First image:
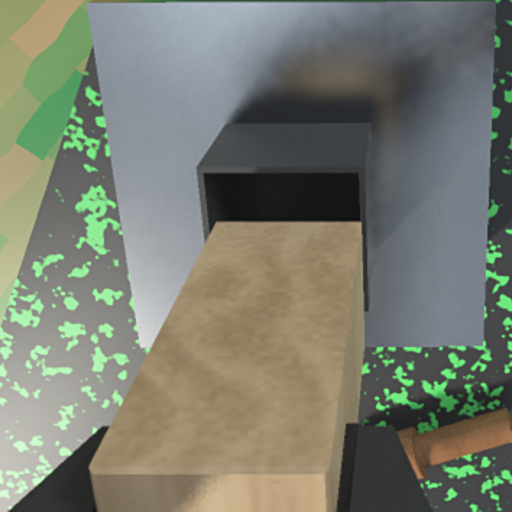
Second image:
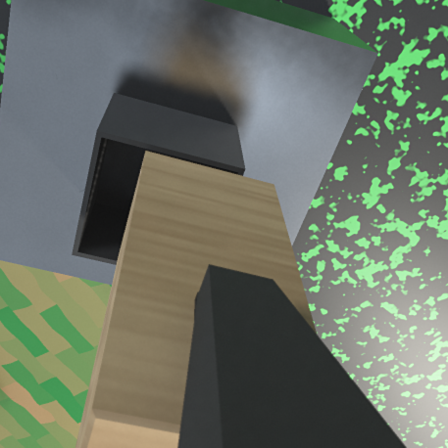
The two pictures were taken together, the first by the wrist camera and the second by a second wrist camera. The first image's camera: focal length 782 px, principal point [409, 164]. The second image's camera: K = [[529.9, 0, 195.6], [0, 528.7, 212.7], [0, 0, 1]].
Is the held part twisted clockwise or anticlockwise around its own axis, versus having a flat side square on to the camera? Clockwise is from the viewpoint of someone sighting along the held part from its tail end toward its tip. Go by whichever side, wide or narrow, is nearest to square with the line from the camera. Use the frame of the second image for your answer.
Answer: Clockwise
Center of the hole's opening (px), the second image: [154, 214]
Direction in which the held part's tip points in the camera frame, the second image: [0.00, -0.50, 0.87]
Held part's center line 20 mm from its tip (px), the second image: [192, 264]
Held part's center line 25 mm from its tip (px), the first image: [277, 343]

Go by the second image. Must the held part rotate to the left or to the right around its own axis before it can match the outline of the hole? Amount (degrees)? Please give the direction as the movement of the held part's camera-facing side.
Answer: 0°
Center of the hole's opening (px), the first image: [285, 242]

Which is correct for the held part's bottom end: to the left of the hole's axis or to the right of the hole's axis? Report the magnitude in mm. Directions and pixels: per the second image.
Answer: Right, 10.5 mm

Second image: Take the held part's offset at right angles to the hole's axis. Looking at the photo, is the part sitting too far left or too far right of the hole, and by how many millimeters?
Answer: Too far right, 10.5 mm
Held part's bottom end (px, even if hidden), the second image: [192, 221]
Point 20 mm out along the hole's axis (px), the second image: [148, 255]
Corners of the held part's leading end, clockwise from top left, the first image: [220, 223], [358, 223], [361, 340], [232, 340]

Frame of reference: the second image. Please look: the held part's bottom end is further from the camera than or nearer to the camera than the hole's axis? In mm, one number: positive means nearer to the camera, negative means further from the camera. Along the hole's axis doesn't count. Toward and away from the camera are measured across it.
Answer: -0.5
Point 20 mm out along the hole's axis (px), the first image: [272, 284]
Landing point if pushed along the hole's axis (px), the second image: [192, 218]
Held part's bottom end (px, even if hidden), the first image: [293, 283]
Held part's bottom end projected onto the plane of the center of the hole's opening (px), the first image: [294, 280]
